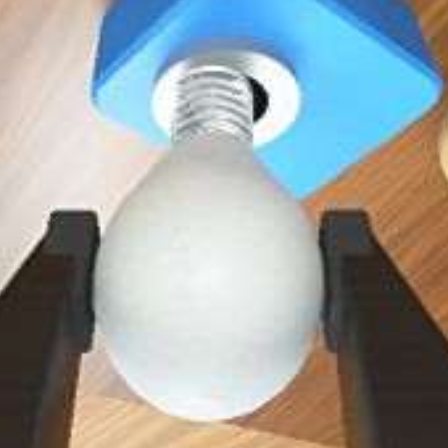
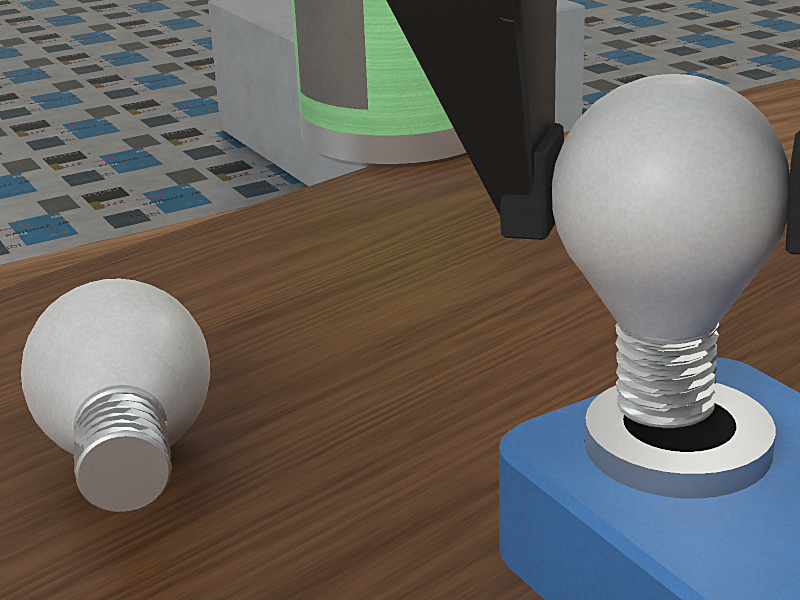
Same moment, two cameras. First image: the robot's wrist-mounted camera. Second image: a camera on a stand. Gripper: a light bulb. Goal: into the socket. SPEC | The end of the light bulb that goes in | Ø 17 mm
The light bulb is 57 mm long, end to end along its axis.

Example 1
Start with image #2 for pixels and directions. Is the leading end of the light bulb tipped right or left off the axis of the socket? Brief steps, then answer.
Leading end at (665, 405)
50 mm back along its center line: (670, 123)
If it were straight, that would be at (683, 124)
The difference has a component of 12.6 px left
At about 6.63 px/mm, that's 12.6 / 6.63 = 1.9 mm
Its rear end leans asin(1.9 / 50) = 2° that way, so its leading end points right
Answer: Right
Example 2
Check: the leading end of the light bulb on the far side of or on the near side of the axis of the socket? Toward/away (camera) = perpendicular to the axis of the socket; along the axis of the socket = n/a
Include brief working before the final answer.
Image #2: leading end at (665, 405), socket at (679, 421)
Image #1: leading end at (212, 91), socket at (226, 103)
Let g be the gap along the axis, d the offset away from image #2's camera, and s the offset to the right in image #2
s ≈ -2.5 mm
In image #2 it looks 2.7 mm out along the axis: 0.86 g + 0.51 d = 2.7
In image #1 it looks -2.5 mm out along the axis: 0.75 g - 0.66 d - 0.04 s = -2.5
Solving: g = 0.5 mm, d = 4.5 mm
Answer: Far side
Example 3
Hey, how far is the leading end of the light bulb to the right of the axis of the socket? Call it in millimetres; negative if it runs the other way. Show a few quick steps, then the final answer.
Leading end at (665, 405), socket at (679, 421)
Gap along the axis ≈ 0.4 mm
Pushed straight in, it lands at (665, 407)
Its miss has a component of 15.0 px left
Scale that way ≈ 6.05 px/mm
Offset = 15.0 / 6.05 = 2.5 mm
Answer: -2.5
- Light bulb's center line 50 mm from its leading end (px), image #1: (207, 353)
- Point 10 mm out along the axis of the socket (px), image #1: (228, 143)
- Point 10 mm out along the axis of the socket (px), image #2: (682, 369)
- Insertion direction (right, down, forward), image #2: [0.04, 0.90, 0.44]
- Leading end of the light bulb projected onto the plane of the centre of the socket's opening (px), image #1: (212, 90)
